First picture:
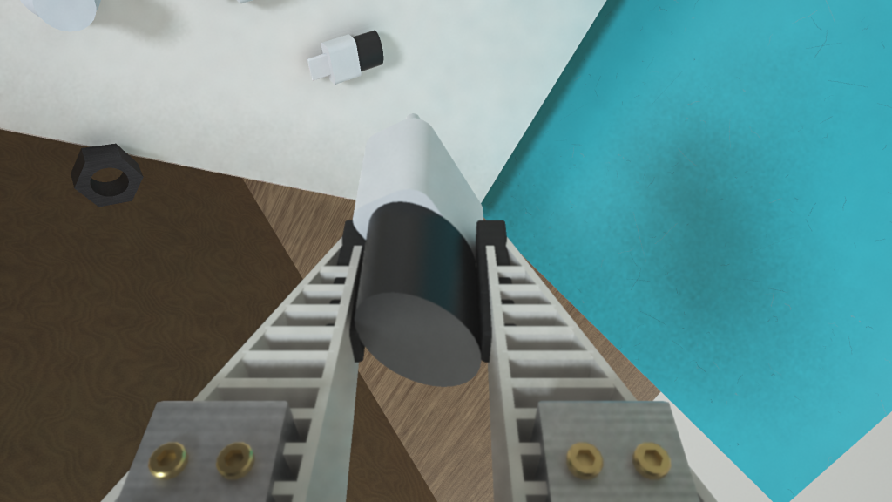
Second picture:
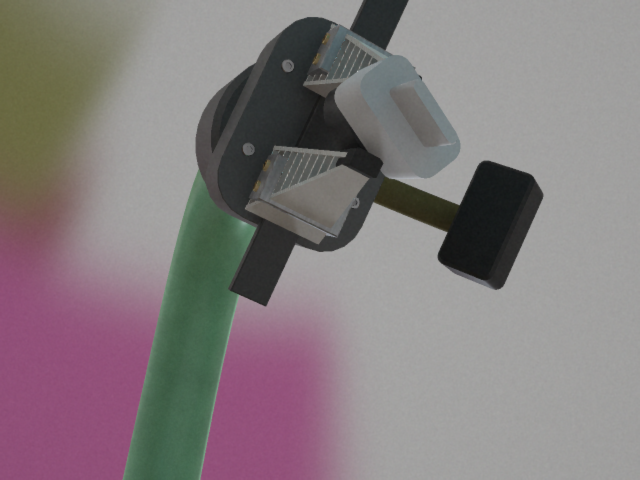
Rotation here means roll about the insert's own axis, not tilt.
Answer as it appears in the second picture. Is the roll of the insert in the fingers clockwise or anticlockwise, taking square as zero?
Clockwise
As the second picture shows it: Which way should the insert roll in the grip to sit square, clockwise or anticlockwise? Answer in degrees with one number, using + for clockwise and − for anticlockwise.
-28
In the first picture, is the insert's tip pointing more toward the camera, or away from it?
Away
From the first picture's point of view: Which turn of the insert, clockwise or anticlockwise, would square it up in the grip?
Clockwise
